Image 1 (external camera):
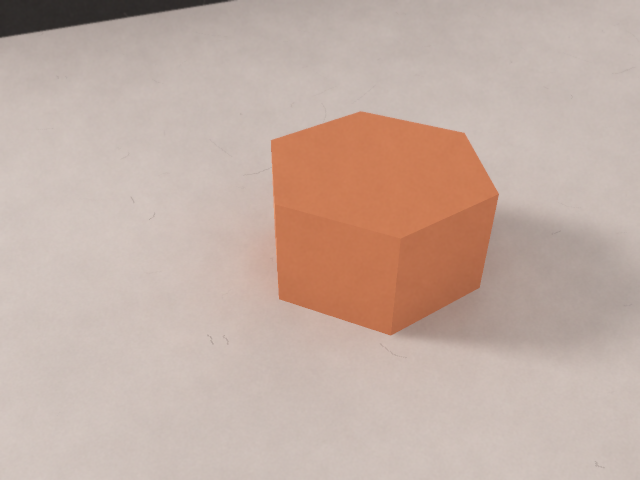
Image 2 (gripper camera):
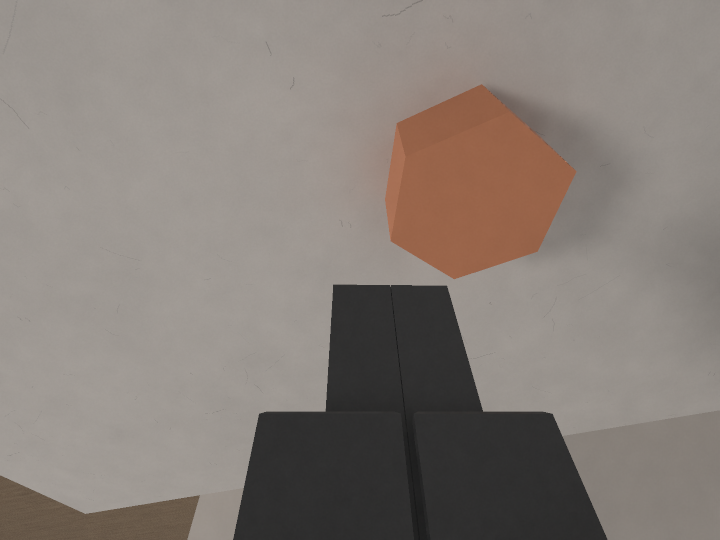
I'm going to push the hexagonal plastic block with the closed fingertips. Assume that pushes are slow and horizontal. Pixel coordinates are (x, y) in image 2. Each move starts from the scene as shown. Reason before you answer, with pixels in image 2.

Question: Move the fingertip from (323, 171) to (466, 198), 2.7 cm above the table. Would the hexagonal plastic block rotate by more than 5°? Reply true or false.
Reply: Center of mass: (467, 187)
Looking along the push, its line passes 0.1 cm right of the center of mass.
That leaves almost no lever to turn it.
Answer: false

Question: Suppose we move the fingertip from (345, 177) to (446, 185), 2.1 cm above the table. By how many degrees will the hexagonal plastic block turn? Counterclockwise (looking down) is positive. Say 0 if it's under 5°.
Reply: Center of mass: (467, 187)
Looking along the push, its line passes 0.1 cm left of the center of mass.
That leaves almost no lever to turn it.
Answer: 0

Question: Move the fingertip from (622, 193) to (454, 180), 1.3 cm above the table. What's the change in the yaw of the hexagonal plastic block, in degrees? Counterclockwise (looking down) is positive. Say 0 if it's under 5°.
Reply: Center of mass: (467, 187)
The line of the push goes through the center of mass.
That leaves almost no lever to turn it.
Answer: 0
